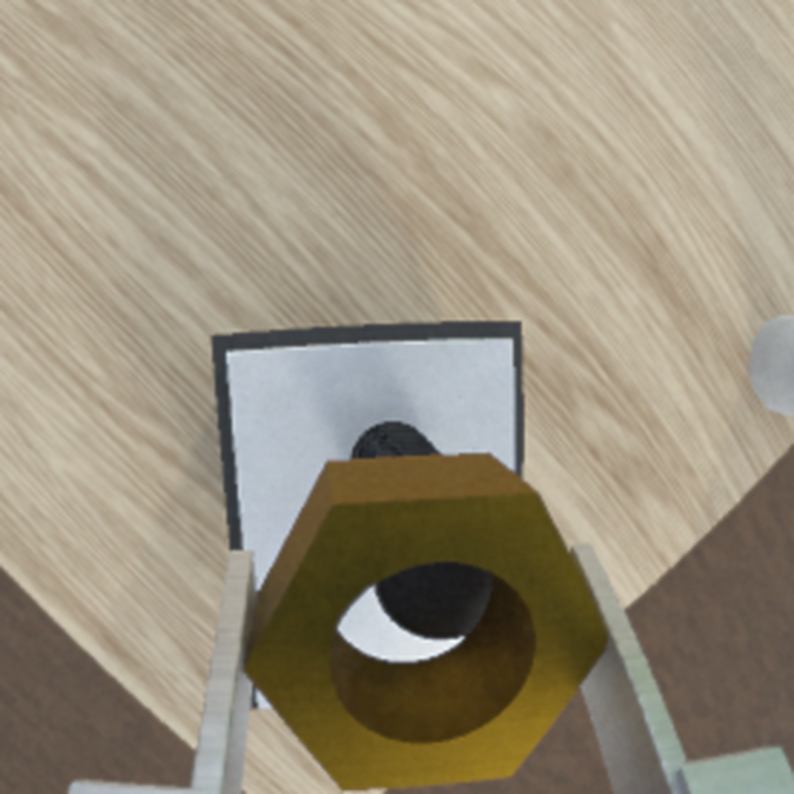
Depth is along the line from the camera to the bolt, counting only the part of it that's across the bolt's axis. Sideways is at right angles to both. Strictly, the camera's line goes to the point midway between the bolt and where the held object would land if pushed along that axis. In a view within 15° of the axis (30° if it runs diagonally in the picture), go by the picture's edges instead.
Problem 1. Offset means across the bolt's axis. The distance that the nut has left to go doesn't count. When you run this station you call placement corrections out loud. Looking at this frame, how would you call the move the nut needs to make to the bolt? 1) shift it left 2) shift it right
2
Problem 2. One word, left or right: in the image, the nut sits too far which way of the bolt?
left
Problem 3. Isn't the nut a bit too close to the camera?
Yes
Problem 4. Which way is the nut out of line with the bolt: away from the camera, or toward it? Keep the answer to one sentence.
It is out of line toward the camera.
